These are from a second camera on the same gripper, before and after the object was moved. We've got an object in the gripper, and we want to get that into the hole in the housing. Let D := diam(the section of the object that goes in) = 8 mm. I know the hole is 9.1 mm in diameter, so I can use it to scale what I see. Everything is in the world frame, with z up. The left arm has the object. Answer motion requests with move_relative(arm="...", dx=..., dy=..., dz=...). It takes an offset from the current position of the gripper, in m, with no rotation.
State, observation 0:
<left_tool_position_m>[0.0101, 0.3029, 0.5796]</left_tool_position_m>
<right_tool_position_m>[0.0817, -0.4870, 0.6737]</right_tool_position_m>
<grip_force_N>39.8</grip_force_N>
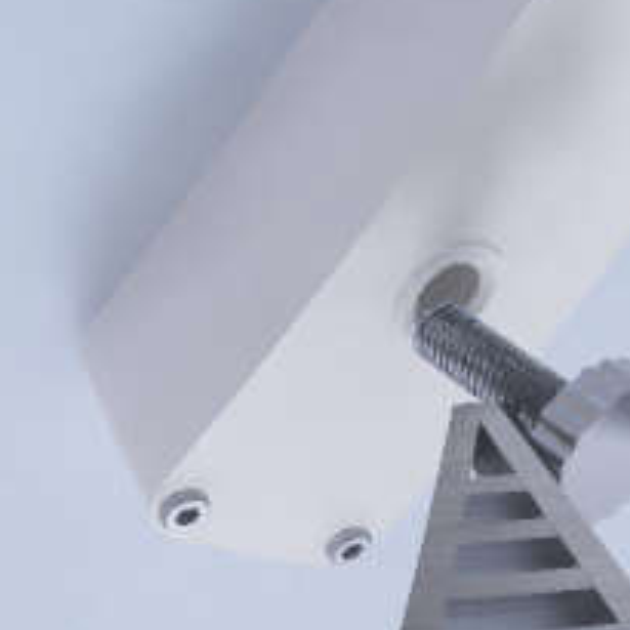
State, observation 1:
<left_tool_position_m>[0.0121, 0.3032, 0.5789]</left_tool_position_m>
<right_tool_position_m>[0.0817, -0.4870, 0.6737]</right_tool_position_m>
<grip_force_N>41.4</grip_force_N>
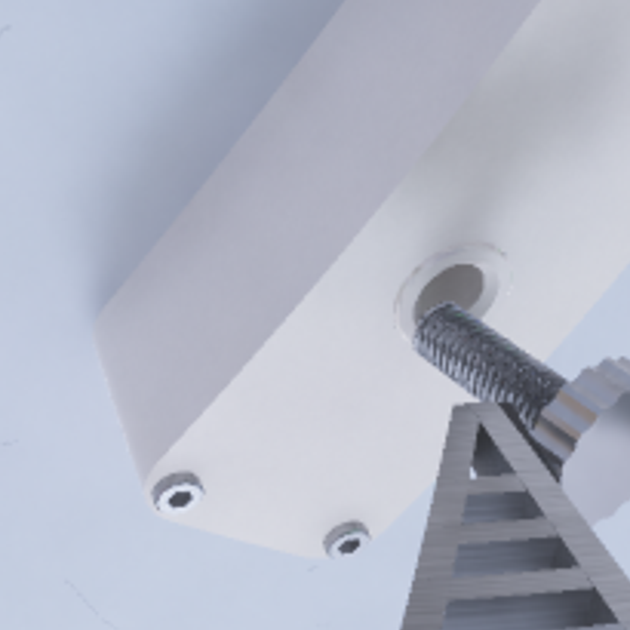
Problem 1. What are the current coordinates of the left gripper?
[0.0121, 0.3032, 0.5789]
